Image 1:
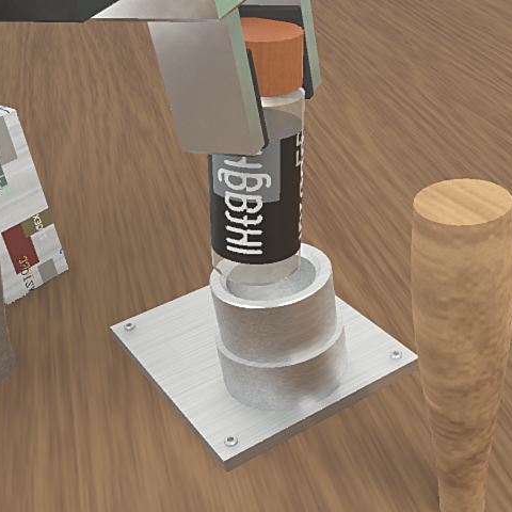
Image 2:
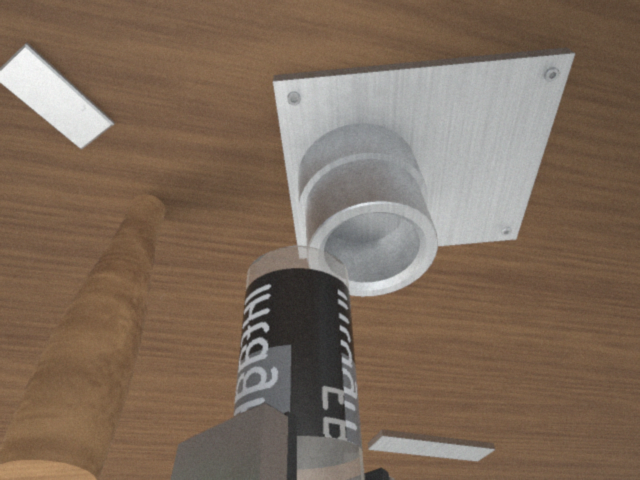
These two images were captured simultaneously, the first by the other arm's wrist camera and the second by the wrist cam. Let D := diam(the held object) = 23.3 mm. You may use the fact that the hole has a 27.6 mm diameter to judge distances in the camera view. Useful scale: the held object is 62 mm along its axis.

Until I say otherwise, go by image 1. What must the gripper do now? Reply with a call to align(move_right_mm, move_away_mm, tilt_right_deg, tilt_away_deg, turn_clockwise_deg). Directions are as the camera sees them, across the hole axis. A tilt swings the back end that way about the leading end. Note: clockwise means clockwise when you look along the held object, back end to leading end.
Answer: align(3.6, 24.1, -8, -2, 0)
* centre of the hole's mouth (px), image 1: (270, 271)
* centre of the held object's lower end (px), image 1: (256, 267)
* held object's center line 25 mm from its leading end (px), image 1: (255, 180)
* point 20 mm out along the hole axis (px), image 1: (260, 213)
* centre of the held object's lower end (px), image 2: (297, 271)
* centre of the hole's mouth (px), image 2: (372, 254)
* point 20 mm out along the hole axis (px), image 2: (384, 310)
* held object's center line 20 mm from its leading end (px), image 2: (297, 350)
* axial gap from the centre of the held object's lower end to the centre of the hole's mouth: 16.8 mm
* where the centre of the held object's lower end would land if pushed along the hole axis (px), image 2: (296, 224)
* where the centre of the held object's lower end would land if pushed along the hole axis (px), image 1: (265, 318)
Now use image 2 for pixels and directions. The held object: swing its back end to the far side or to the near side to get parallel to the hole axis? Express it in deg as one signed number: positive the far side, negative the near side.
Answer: -8
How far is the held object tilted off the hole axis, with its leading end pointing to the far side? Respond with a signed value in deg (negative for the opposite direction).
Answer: -8
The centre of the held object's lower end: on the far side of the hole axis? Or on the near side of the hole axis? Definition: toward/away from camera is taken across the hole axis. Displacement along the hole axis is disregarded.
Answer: near side
